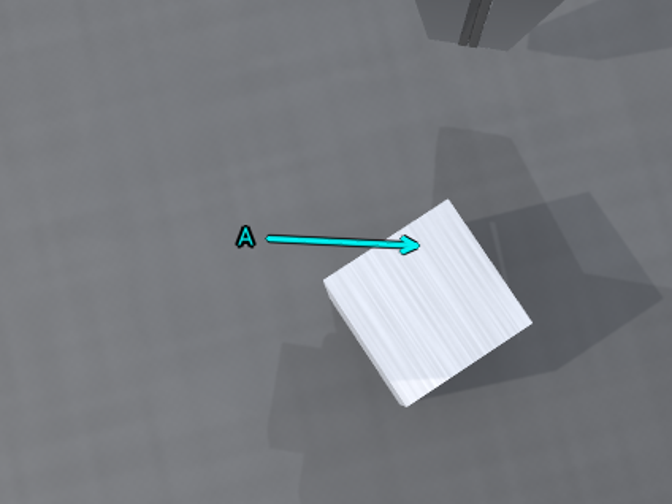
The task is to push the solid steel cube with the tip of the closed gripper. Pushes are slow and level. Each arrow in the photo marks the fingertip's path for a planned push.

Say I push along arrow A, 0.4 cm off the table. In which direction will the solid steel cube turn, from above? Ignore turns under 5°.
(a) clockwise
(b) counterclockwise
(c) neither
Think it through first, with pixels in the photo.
The push goes from (268, 238) to (415, 245).
In the photo, it goes mostly right.
The center of mass is at (422, 309). Projected to the push's height, it's at (418, 314).
The push's line passes above the center of mass.
Pushing right, above the center of mass, turns it clockwise.
Answer: a
